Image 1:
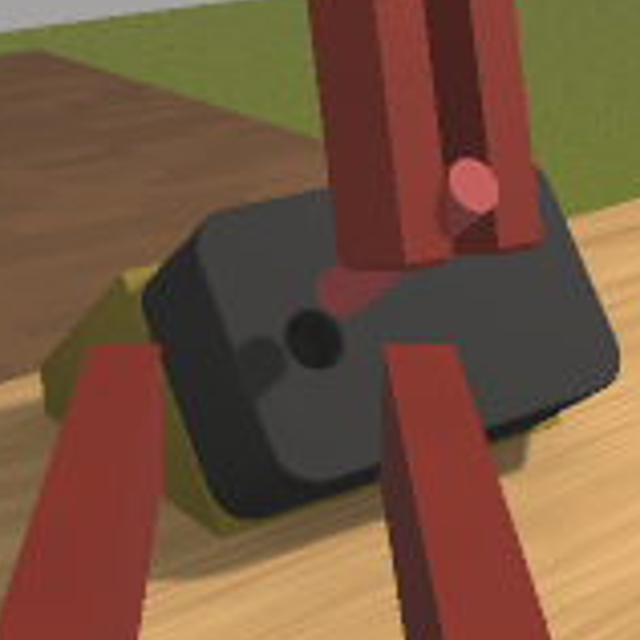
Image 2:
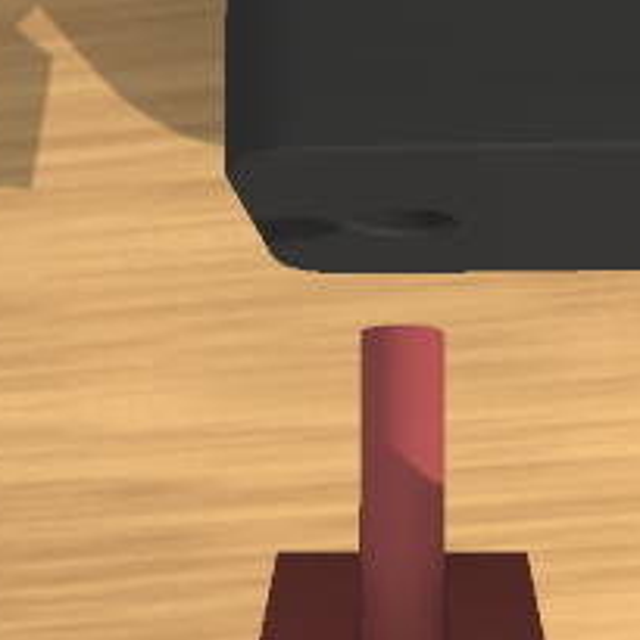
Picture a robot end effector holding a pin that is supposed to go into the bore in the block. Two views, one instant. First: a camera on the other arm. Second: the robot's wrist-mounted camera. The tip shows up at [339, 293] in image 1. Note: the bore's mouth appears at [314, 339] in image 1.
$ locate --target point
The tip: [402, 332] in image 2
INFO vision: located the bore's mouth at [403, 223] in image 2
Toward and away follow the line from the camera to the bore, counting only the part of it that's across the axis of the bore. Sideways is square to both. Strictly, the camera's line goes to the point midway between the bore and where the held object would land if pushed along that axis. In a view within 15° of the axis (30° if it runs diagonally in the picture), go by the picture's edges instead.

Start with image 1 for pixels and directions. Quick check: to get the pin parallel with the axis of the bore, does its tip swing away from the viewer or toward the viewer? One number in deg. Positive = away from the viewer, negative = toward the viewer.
0
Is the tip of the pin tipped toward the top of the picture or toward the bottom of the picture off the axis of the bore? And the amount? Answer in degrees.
0°
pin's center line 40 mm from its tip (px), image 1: [472, 186]
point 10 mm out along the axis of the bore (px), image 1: [342, 317]
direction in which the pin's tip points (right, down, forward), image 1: [-0.41, 0.35, 0.84]
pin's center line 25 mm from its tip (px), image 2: [402, 597]
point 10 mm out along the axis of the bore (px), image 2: [403, 325]
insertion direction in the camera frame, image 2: [0.00, -1.00, 0.09]
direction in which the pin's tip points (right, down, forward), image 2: [0.00, -1.00, 0.09]
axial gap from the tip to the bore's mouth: 11 mm
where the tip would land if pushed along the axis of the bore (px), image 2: [402, 214]
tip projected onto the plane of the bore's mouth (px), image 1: [307, 319]
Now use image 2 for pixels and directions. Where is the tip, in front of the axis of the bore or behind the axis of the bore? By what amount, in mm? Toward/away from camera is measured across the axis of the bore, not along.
in front, 4 mm
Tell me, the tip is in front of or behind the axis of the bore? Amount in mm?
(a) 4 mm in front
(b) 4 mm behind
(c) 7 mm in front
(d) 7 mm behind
a
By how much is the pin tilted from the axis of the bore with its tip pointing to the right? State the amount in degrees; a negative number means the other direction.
0
